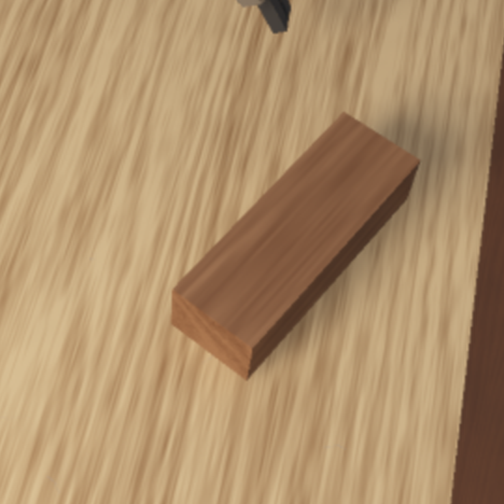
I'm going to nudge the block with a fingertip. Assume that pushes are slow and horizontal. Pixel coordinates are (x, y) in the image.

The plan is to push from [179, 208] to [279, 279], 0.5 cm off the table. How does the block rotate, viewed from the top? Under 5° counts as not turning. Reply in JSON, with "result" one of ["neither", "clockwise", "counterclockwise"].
{"result": "counterclockwise"}
